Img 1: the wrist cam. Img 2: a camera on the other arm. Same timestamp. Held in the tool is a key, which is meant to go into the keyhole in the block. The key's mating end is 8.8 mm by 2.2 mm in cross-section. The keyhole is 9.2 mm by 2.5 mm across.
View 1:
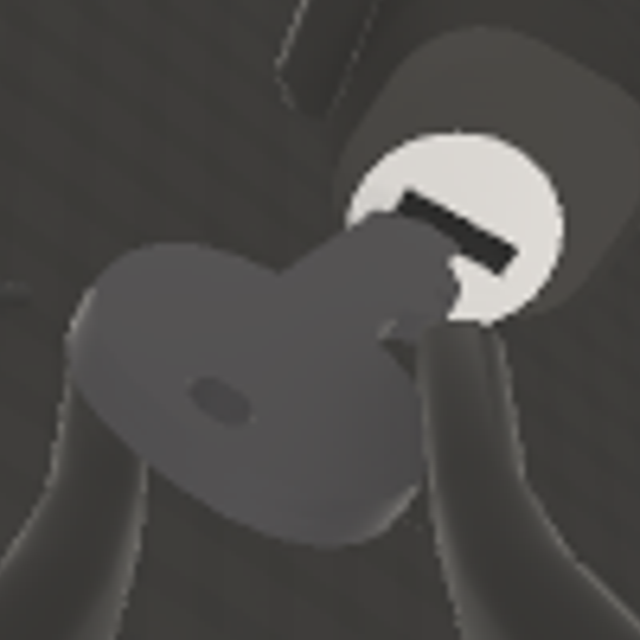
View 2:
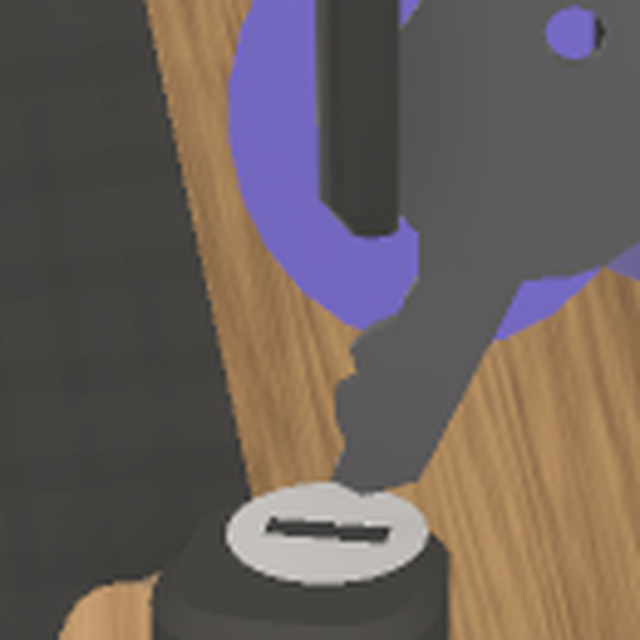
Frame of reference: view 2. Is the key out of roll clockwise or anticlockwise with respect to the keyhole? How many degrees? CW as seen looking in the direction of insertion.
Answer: 3° anticlockwise
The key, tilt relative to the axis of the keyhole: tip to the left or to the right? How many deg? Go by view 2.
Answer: 25° left
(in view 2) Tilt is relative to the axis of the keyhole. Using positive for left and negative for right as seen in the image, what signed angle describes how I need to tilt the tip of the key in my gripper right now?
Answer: -25°
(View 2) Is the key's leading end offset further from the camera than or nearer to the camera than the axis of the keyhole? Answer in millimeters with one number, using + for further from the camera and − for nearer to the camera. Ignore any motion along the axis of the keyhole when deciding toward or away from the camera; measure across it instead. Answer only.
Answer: -0.3
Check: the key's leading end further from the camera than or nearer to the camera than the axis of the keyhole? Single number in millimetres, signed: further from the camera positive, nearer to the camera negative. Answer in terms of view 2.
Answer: -0.3
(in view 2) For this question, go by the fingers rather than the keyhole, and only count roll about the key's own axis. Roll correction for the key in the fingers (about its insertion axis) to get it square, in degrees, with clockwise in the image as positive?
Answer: -31°
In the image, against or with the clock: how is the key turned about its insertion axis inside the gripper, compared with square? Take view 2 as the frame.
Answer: with the clock
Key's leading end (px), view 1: (437, 247)
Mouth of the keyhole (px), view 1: (454, 232)
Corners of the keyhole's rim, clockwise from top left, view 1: (407, 186), (520, 248), (500, 277), (388, 215)
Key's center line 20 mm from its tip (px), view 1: (324, 334)
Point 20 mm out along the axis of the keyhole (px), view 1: (474, 370)
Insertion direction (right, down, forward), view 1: [-0.01, -0.34, 0.94]
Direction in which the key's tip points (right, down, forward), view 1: [0.38, -0.17, 0.91]
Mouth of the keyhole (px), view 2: (327, 531)
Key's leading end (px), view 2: (348, 482)
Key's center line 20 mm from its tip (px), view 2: (466, 248)
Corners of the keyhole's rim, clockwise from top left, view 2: (270, 517), (391, 527), (385, 544), (263, 534)
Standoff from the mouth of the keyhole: 4.2 mm
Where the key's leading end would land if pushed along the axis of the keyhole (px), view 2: (349, 532)
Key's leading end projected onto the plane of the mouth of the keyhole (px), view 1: (433, 221)
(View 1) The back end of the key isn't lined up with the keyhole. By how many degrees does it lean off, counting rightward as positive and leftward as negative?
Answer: -21°
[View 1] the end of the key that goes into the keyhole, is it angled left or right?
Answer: right
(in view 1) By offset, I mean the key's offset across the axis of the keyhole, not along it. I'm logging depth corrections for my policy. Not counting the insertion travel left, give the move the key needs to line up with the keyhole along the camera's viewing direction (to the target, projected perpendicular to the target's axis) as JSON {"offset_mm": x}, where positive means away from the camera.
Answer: {"offset_mm": 1.0}
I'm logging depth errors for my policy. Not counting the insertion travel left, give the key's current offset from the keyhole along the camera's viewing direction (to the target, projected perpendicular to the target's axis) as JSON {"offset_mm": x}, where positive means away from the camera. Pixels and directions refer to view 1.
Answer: {"offset_mm": -1.0}
